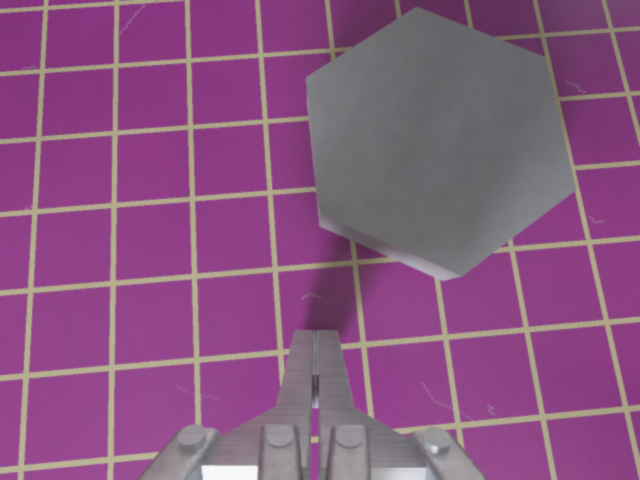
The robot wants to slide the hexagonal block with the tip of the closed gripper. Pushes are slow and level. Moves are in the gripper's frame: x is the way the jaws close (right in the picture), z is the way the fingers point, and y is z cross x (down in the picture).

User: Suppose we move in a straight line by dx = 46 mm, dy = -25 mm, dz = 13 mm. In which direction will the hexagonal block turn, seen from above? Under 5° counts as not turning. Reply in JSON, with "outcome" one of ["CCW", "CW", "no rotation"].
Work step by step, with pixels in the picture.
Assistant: The push goes from (315, 344) to (474, 246).
In the picture, it goes mostly right.
The center of mass is at (429, 143).
The push's line passes below the center of mass.
Pushing right, below the center of mass, turns it counterclockwise.
Answer: {"outcome": "CCW"}
